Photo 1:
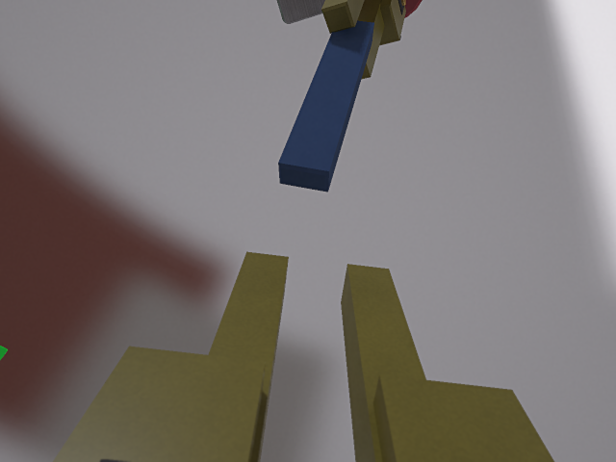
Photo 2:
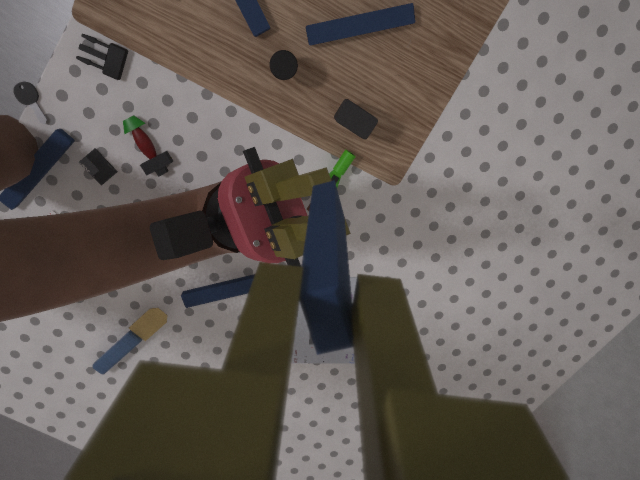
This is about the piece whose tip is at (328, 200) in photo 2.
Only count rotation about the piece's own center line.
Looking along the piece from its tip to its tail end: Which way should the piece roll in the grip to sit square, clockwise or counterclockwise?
Counterclockwise
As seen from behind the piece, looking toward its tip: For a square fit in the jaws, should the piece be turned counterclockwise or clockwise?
Clockwise
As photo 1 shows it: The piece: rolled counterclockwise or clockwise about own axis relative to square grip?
Clockwise
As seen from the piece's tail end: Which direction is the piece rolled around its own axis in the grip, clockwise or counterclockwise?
Counterclockwise
